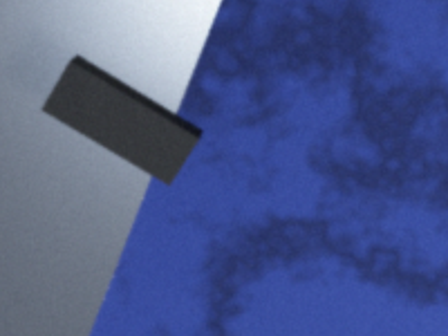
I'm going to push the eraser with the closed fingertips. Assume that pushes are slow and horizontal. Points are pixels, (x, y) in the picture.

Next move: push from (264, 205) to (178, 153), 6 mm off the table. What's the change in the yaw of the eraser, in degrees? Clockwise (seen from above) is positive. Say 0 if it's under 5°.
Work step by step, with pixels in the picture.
In the picture, it goes mostly left.
The center of mass is at (123, 120).
The push's line passes through the center of mass.
Pushing left, through the center of mass, slides it with almost no turn.
Answer: 0
